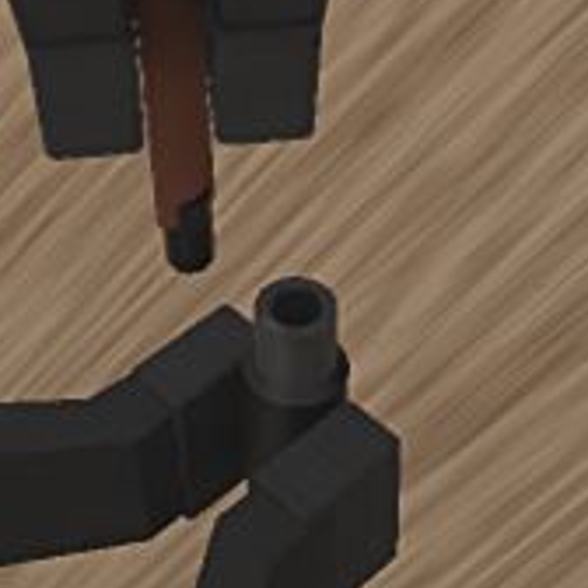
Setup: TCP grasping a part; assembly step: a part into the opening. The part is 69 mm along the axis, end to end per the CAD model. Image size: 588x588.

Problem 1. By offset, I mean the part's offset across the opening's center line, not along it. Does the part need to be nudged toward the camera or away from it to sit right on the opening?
Away from it
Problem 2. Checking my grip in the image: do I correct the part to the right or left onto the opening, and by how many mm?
Right, 11.4 mm
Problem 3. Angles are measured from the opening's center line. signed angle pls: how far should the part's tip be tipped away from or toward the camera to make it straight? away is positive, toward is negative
-5°
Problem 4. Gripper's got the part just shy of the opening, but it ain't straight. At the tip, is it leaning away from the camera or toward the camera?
Away
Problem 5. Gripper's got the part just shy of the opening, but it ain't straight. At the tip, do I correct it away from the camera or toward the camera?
Toward
